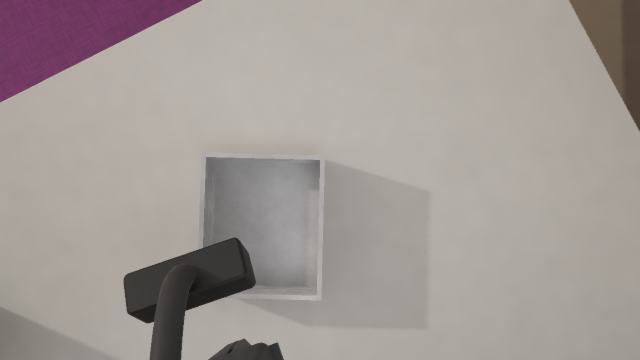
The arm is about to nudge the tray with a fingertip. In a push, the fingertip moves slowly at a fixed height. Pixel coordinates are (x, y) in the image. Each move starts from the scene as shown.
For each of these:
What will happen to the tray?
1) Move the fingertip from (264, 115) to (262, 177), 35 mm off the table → It slides along with almost no turn.
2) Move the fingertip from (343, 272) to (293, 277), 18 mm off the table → It slides, and turns clockwise by about 20° (seen from above).
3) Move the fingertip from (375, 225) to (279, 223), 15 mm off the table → It slides along with almost no turn.
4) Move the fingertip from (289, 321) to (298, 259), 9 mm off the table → It slides, and turns counterclockwise by about 20° (seen from above).
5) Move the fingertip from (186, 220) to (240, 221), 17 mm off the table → It slides along with almost no turn.
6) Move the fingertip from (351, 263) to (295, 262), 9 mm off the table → It slides, and turns clockwise by about 20° (seen from above).
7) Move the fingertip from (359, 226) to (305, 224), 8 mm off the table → It slides along with almost no turn.
